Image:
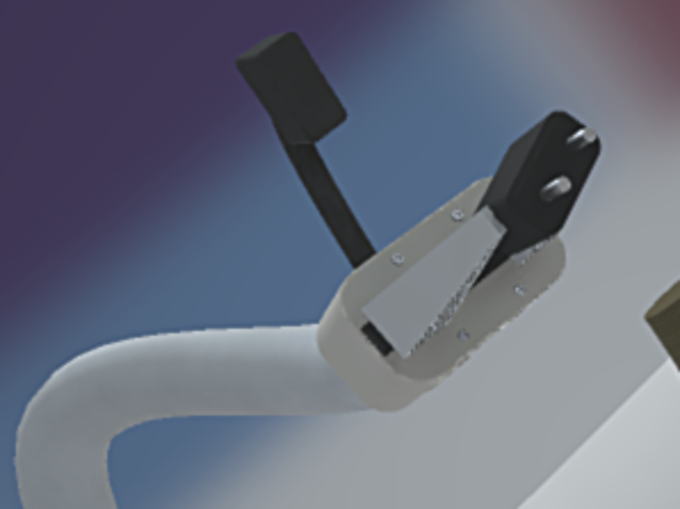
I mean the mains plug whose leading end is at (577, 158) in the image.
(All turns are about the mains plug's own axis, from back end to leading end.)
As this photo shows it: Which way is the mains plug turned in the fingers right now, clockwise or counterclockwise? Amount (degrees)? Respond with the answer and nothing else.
counterclockwise, 23.2°

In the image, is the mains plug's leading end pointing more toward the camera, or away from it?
toward

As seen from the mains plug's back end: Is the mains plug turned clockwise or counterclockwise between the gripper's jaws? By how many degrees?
clockwise, 23.2°
